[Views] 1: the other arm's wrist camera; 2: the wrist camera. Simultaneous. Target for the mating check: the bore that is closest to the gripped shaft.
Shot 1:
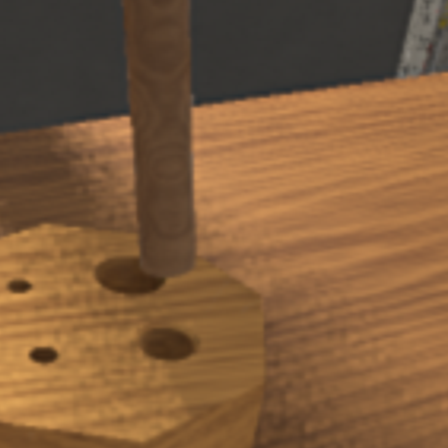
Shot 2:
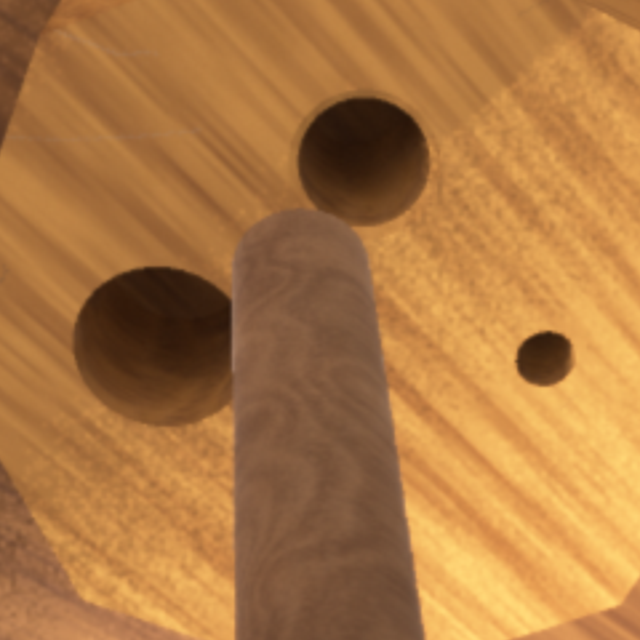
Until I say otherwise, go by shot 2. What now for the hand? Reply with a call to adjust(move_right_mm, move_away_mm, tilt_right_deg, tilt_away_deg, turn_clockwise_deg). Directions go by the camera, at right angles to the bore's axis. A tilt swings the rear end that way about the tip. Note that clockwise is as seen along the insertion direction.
adjust(9.7, -5.9, -2, -8, 0)

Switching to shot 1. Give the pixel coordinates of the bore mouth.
(166, 340)

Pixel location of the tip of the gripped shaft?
(168, 263)

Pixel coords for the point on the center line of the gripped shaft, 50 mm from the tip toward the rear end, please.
(161, 121)

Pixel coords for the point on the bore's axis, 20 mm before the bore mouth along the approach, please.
(173, 291)

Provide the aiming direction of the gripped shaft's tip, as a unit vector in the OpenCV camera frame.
[0.12, 0.84, 0.53]

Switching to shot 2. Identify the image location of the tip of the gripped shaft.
(301, 270)

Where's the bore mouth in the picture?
(364, 166)

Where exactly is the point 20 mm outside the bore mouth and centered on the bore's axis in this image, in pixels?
(370, 214)

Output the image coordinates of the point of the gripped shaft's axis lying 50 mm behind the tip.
(319, 508)

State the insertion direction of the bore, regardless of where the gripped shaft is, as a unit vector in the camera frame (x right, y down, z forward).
[-0.08, -0.54, 0.84]

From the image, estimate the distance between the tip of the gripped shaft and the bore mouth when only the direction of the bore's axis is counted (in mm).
23.8 mm

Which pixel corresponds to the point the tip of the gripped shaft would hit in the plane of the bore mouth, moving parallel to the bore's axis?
(300, 208)

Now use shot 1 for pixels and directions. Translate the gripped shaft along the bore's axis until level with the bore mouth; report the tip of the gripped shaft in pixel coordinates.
(161, 321)
